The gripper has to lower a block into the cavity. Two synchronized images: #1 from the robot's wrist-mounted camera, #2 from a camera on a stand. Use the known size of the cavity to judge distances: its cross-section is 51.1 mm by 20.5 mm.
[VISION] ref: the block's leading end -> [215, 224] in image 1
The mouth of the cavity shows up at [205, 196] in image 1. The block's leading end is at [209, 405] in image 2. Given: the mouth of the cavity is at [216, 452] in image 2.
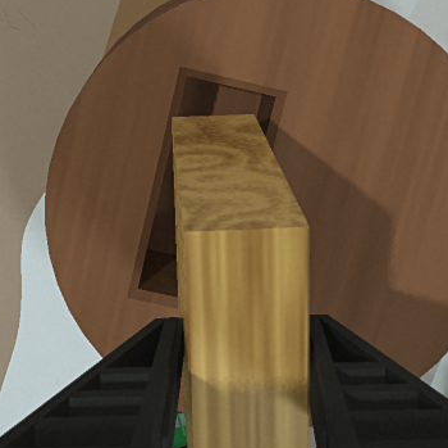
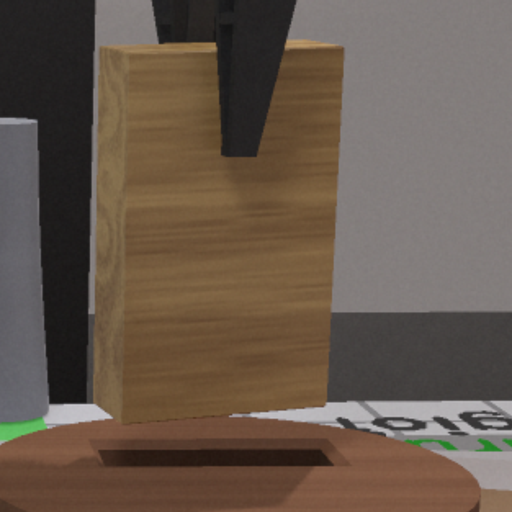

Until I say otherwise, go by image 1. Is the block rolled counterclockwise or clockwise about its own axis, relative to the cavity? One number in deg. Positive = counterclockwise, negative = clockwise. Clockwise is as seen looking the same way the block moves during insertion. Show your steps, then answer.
Across its tip, its midline runs from [175, 225] to [255, 222]
Matched to the cavity, that would run from [176, 216] to [254, 232]
So it's rolled about 15° counterclockwise
So: 15
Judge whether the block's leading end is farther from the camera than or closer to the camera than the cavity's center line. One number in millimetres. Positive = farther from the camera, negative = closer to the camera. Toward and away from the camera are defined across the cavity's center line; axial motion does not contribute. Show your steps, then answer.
Image 1: tip at [215, 224], cavity at [205, 196]
Image 2: tip at [209, 405], cavity at [216, 452]
Let g be the gap along the axis, d the offset away from image 1's camera, and s the offset to the right in image 1
s ≈ 1.9 mm
In image 1 it looks 6.0 mm out along the axis: 0.26 g + 0.97 d - 0.02 s = 6.0
In image 2 it looks 10.2 mm out along the axis: 0.97 g - 0.11 d - 0.22 s = 10.2
Solving: g = 11.3 mm, d = 3.2 mm
So: 3.2
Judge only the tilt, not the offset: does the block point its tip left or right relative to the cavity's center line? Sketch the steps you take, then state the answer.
Tip at [215, 224]
50 mm back along its center line: [234, 313]
If it were straight, that would be at [221, 307]
The difference has a component of 11.8 px right
At about 5.9 px/mm, that's 11.8 / 5.9 = 2.0 mm
Its tail end leans asin(2.0 / 50) = 2° that way, so its tip points left
So: left
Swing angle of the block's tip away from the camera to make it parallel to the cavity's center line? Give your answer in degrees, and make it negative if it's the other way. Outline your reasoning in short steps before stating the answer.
Tip at [215, 224]
50 mm back along its center line: [234, 313]
If it were straight, that would be at [221, 307]
The difference has a component of 6.6 px farther from the camera
At about 5.56 px/mm, that's 6.6 / 5.56 = 1.2 mm
Its tail end leans asin(1.2 / 50) = 1° that way, so its tip points closer to the camera
So: 1
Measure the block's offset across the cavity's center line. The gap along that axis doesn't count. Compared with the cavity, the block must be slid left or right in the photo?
Left
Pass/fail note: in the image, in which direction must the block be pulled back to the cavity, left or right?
Left
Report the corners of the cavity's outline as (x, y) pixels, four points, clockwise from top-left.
[186, 77], [276, 98], [223, 310], [137, 291]
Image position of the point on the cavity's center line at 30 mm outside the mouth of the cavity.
[207, 235]
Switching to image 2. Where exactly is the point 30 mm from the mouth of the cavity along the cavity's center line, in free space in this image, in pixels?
[222, 319]
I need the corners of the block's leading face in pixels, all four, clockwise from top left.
[93, 404], [290, 387], [326, 407], [121, 425]
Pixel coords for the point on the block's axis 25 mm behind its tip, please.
[213, 294]
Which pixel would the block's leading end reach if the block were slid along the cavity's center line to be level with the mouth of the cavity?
[207, 455]
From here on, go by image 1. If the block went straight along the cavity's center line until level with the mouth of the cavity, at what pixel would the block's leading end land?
[214, 210]
